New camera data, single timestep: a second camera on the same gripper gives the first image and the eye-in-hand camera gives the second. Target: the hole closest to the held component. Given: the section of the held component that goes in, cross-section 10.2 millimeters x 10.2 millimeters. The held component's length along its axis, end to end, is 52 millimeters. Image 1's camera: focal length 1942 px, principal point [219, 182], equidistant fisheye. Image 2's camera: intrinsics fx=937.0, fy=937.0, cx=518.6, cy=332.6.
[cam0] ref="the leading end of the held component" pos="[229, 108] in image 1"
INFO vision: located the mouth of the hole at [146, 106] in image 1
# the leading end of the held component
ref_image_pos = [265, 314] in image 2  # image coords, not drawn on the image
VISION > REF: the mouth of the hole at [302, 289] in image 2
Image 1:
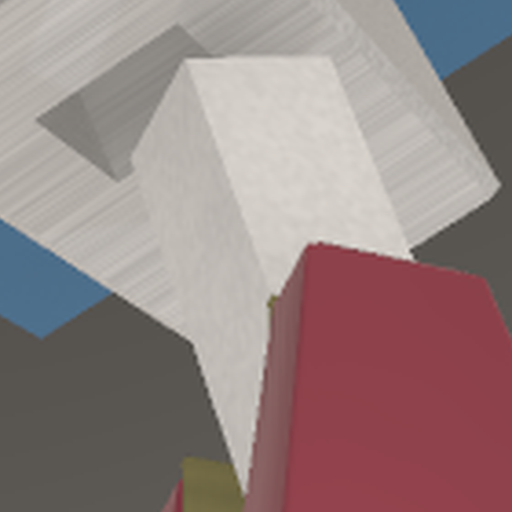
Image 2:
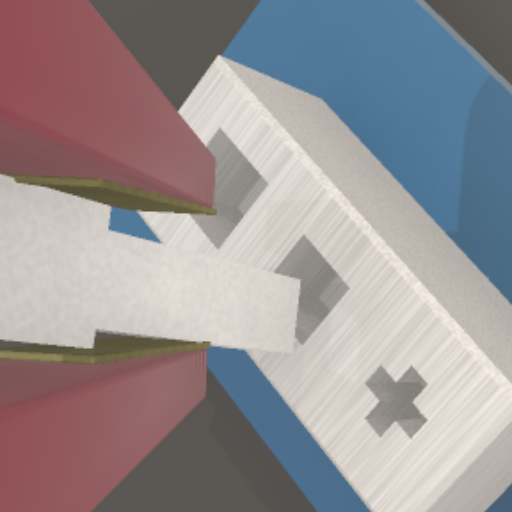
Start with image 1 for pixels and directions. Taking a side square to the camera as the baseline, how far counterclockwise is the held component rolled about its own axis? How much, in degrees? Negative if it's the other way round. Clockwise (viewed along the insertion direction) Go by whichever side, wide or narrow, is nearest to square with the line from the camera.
-33
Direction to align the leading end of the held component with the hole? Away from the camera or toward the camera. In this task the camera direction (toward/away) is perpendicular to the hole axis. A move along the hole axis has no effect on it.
away
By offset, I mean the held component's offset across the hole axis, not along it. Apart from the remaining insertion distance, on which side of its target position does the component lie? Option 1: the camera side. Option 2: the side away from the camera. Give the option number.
1
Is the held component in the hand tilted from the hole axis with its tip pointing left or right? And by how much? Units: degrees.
right, 5 degrees
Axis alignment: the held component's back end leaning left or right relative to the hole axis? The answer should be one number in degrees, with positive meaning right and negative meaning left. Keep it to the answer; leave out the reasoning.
-5
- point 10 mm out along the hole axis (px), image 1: [201, 225]
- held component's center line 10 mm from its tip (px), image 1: [277, 237]
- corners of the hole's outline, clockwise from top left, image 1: [33, 120], [176, 23], [253, 94], [118, 183]
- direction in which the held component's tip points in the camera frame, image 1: [-0.29, -0.81, 0.51]
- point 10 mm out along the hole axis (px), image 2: [256, 284]
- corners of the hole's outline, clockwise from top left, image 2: [303, 233], [350, 288], [302, 345], [258, 291]
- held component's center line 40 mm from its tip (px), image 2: [22, 269]
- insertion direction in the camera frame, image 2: [0.41, 0.03, 0.91]
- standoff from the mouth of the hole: 3.8 mm
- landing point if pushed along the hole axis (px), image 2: [283, 315]
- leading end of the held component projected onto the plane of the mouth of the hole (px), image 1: [207, 64]
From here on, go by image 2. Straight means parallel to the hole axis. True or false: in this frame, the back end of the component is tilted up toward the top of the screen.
True
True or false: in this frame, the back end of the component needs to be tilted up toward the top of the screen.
False
